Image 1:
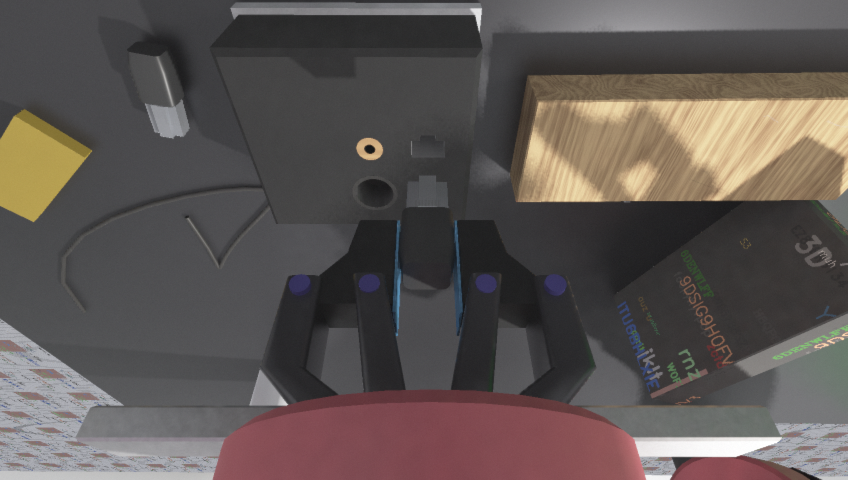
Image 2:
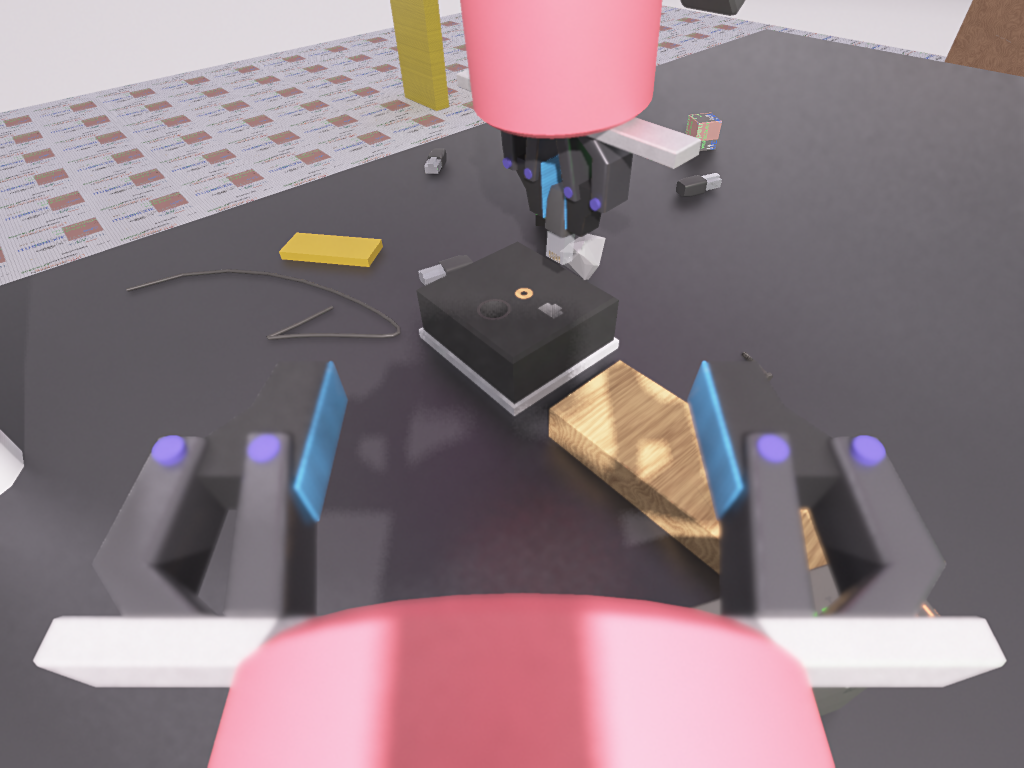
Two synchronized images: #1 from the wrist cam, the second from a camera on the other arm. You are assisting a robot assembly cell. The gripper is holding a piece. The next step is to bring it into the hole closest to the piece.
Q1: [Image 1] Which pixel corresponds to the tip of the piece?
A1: (427, 190)

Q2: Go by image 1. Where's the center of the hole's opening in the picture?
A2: (427, 149)

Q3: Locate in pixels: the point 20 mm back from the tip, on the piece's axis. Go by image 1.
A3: (427, 234)

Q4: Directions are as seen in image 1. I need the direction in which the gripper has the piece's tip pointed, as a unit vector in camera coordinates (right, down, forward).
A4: [0.01, -0.68, 0.73]

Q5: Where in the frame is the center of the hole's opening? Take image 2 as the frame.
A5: (550, 310)

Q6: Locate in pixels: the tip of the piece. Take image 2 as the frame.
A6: (558, 258)

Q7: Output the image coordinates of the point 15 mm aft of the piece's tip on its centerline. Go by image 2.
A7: (561, 230)

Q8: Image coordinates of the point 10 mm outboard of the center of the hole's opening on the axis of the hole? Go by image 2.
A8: (551, 294)

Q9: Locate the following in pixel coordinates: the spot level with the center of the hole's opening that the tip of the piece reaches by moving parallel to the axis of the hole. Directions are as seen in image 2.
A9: (557, 306)

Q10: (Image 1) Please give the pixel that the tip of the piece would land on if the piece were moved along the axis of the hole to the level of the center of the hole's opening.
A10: (427, 137)

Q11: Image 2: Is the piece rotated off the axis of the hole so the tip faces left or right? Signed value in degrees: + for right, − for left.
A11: -3

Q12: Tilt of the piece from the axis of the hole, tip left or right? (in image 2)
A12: Left

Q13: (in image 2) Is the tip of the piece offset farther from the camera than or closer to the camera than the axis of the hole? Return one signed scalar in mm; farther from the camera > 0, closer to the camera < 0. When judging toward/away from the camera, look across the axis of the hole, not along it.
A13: 3.7

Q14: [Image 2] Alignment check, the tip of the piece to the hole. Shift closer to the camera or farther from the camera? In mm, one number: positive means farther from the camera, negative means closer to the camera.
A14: -3.7

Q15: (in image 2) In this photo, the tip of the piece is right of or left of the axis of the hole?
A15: Right

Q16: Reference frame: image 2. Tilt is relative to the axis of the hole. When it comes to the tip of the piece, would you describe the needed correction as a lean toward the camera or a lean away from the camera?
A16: Away

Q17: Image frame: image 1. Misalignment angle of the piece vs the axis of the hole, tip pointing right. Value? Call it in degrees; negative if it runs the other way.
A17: 0
